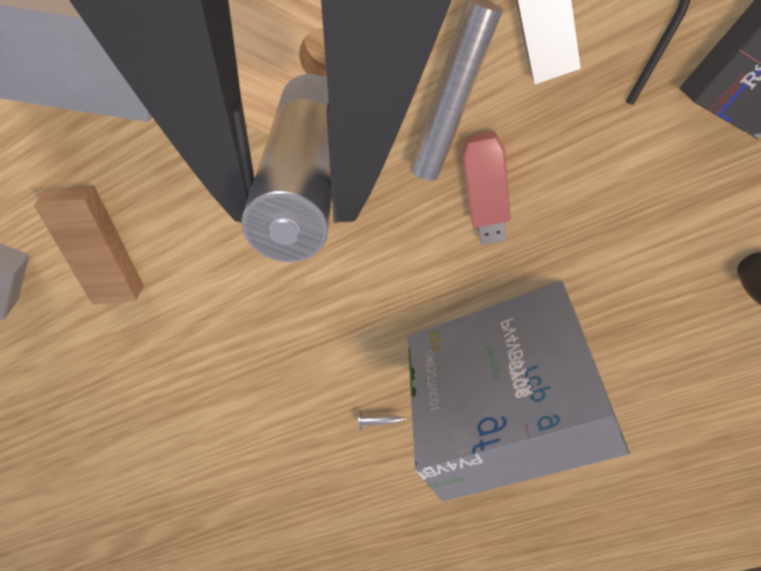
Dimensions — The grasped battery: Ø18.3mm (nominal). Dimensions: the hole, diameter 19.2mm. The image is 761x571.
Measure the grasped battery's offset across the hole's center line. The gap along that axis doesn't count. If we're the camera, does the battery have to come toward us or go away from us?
toward us

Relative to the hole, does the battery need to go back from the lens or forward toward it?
Forward toward the lens, 1.8 mm.

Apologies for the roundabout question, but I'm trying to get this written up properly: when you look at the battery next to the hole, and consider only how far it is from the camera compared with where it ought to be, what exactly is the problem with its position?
It's too far from the camera

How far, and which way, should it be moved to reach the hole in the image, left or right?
1.7 mm right
